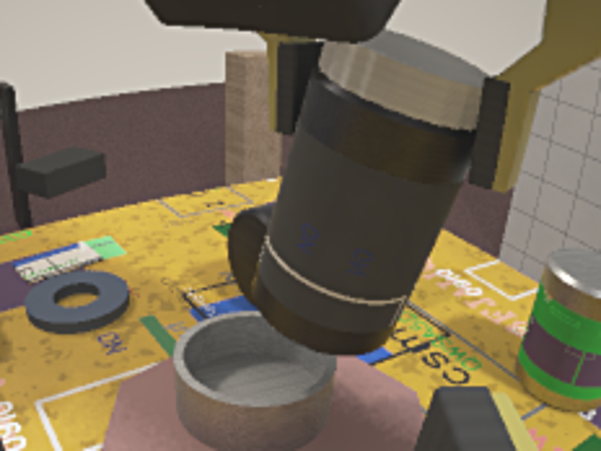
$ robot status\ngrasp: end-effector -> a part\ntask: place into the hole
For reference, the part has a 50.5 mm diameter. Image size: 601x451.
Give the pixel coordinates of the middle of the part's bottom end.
[322, 308]

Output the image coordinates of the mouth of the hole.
[255, 353]

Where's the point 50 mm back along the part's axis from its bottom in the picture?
[369, 181]

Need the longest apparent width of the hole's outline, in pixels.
144 px

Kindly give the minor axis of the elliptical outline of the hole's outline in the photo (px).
84 px

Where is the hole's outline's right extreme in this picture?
[327, 359]

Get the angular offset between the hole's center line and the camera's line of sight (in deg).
55 deg

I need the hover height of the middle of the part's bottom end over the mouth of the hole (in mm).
20.9 mm

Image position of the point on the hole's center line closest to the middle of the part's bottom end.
[257, 303]

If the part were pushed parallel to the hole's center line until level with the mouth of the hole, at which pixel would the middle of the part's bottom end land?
[316, 357]

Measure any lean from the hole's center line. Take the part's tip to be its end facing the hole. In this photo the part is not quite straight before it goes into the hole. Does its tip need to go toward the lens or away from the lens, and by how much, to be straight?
Toward the lens, 7°

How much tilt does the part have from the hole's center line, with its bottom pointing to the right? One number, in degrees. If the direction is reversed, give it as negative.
-12

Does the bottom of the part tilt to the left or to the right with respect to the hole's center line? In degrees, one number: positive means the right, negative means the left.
-12
